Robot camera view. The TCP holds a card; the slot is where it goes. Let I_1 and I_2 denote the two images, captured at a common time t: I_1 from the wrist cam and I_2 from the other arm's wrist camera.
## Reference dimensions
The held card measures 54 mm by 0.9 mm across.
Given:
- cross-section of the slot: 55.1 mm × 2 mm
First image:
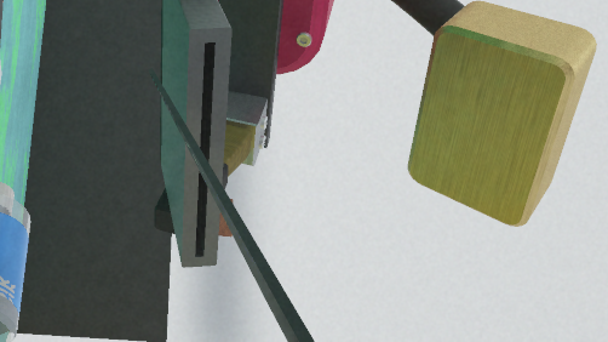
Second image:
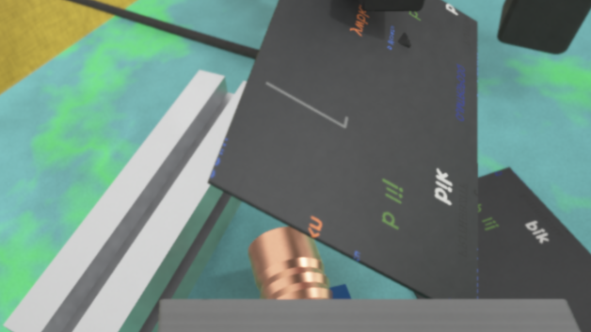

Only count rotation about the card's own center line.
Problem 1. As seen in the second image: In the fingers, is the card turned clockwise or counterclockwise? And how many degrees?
27° clockwise
